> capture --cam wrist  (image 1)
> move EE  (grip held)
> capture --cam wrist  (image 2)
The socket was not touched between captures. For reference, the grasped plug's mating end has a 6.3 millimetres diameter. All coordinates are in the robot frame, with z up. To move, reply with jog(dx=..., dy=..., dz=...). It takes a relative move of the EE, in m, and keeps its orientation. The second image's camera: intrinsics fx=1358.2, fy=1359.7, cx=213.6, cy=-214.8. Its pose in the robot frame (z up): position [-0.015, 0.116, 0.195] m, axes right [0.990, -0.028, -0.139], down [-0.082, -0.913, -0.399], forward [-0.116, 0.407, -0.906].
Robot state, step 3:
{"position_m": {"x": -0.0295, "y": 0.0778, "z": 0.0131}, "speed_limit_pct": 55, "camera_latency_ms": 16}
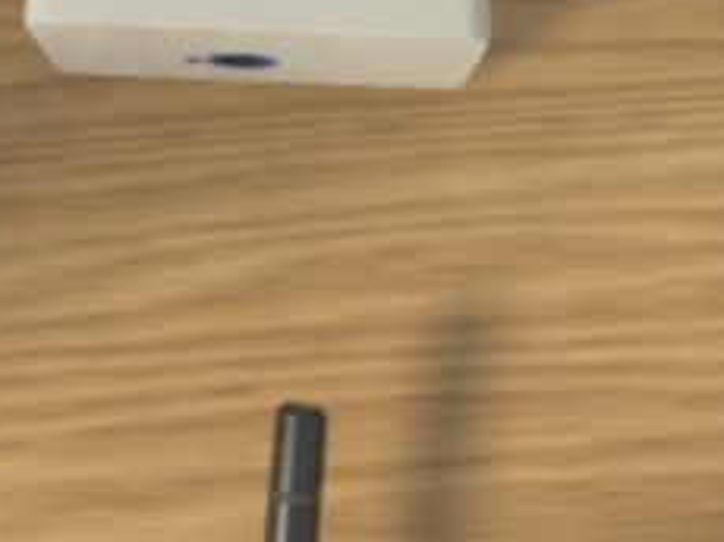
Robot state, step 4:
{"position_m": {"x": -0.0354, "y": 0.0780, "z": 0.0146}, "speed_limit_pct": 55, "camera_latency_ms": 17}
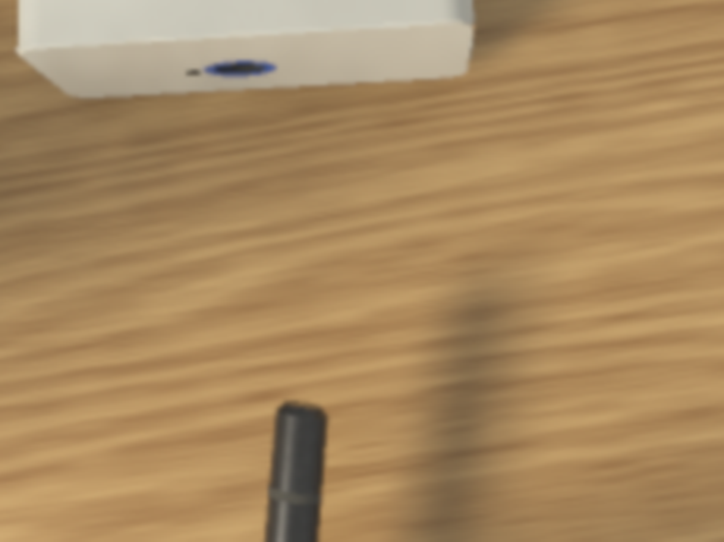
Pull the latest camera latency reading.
17 ms
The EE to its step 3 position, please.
jog(dx=0.0059, dy=-0.0002, dz=-0.0015)
